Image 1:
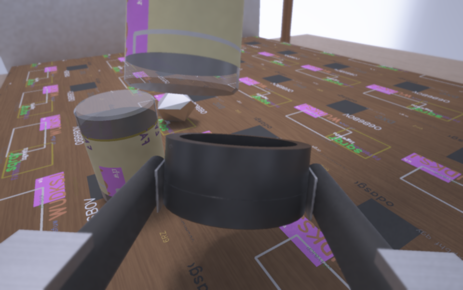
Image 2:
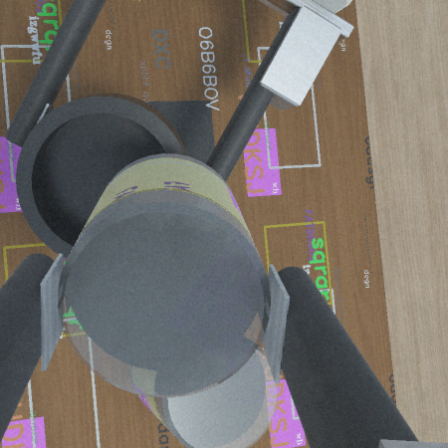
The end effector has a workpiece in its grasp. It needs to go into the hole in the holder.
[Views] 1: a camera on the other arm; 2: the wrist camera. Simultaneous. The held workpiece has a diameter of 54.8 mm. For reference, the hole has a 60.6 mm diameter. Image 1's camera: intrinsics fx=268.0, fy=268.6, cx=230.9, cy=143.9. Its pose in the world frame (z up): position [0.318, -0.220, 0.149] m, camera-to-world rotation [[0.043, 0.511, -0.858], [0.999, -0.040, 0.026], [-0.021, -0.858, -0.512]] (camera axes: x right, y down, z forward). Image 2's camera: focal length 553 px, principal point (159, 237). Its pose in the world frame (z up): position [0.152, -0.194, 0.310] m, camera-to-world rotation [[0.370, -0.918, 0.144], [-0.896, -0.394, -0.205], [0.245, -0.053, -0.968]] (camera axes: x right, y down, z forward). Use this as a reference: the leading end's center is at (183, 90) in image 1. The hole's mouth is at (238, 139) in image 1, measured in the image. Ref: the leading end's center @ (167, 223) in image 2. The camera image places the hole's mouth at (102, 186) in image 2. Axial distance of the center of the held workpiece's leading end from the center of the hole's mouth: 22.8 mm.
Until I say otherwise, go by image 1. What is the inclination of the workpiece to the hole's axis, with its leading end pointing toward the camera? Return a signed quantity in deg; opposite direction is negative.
0.9
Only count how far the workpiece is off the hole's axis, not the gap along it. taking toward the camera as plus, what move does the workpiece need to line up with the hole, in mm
-2.0 mm
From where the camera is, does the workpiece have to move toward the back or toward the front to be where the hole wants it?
back
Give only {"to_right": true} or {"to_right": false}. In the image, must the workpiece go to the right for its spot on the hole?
{"to_right": true}
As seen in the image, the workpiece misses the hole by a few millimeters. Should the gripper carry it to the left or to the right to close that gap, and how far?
To the right, 29.4 mm
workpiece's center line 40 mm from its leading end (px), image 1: (187, 6)
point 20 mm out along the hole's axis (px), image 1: (240, 100)
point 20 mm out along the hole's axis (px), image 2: (96, 196)
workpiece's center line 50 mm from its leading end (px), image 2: (165, 269)
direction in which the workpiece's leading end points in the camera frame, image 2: [0.03, -0.30, 0.95]
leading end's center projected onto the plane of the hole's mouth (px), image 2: (168, 209)
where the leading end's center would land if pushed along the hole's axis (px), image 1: (181, 136)
